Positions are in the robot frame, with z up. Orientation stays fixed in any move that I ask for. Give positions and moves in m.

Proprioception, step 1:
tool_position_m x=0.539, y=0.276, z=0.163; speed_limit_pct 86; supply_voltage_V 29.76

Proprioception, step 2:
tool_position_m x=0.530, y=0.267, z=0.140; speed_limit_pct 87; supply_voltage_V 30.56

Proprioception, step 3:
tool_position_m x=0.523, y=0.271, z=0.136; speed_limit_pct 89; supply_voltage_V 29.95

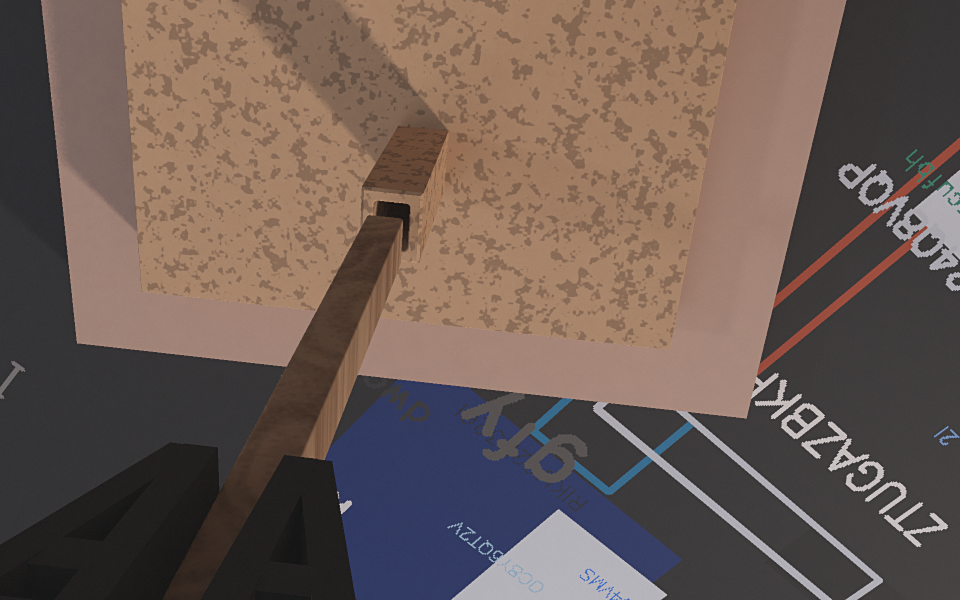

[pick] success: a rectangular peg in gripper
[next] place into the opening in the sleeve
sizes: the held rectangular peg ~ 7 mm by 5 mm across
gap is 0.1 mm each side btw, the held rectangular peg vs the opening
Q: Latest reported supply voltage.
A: 29.95 V
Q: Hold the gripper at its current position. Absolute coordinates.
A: x=0.523, y=0.271, z=0.136
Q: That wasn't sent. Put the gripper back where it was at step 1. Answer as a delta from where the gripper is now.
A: x=0.016, y=0.005, z=0.027
